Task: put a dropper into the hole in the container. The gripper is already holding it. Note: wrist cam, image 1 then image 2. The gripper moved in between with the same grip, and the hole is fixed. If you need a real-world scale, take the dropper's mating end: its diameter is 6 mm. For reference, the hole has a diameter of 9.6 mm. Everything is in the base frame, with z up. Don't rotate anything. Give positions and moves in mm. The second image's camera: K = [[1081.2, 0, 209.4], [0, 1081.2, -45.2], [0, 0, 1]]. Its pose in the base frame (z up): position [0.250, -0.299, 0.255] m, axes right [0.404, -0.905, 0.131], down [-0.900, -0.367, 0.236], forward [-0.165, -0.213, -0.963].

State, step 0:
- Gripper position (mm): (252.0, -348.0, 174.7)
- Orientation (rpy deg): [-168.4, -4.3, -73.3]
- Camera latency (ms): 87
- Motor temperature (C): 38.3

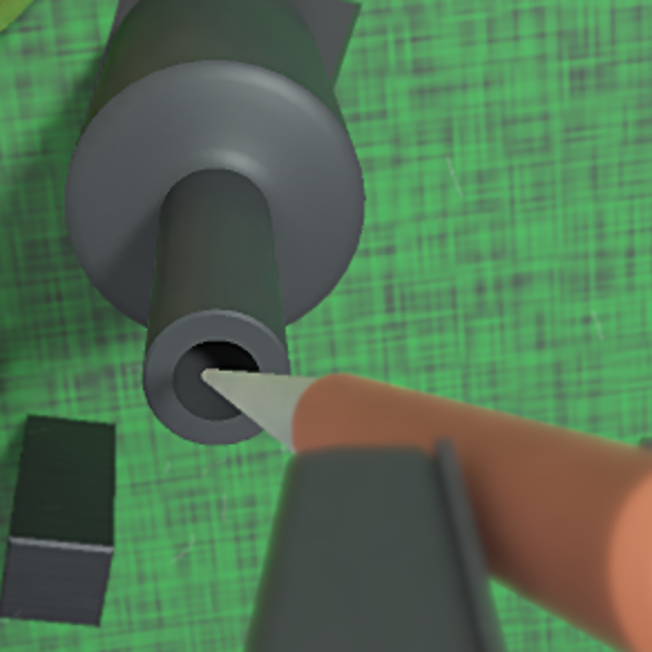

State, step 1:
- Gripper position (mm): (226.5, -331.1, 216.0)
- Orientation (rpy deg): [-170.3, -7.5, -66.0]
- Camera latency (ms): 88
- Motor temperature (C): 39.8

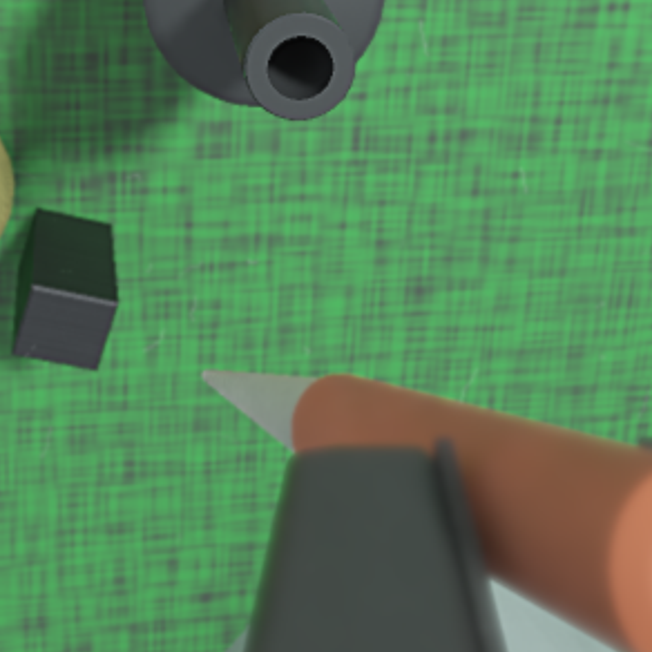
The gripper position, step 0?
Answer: (252.0, -348.0, 174.7)
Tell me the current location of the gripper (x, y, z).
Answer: (226.5, -331.1, 216.0)
